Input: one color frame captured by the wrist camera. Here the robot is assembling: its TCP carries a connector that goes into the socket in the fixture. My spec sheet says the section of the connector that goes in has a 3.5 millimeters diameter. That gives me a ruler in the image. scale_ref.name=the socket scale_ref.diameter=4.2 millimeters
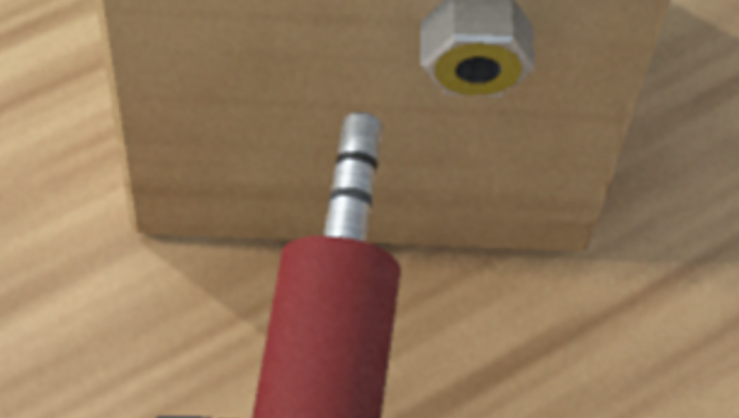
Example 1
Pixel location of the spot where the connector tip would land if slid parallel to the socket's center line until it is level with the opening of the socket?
(365, 59)
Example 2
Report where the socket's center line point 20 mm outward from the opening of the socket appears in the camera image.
(483, 265)
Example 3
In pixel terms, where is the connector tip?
(363, 119)
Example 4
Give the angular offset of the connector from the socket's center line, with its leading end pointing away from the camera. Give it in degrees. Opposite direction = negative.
-3
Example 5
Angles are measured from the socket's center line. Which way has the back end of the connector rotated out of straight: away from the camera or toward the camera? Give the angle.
Away from the camera, 3°
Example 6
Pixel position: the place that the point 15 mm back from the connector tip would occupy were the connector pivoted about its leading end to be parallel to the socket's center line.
(360, 271)
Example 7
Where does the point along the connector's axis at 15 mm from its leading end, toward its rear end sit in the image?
(339, 275)
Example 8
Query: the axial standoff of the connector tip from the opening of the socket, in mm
6 mm
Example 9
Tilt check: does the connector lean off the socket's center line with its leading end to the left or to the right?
right
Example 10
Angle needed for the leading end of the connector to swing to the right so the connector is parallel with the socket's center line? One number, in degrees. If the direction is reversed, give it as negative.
-7
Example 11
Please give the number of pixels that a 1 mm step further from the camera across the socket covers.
6.8
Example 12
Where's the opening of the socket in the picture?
(478, 69)
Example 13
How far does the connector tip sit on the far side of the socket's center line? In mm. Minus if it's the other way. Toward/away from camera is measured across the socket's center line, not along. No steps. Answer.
-2
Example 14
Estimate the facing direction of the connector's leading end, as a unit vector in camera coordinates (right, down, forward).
[0.12, -0.86, 0.50]
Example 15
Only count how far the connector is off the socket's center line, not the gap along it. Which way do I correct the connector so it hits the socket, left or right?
right
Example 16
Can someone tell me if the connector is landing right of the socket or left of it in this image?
It's landing left of it.
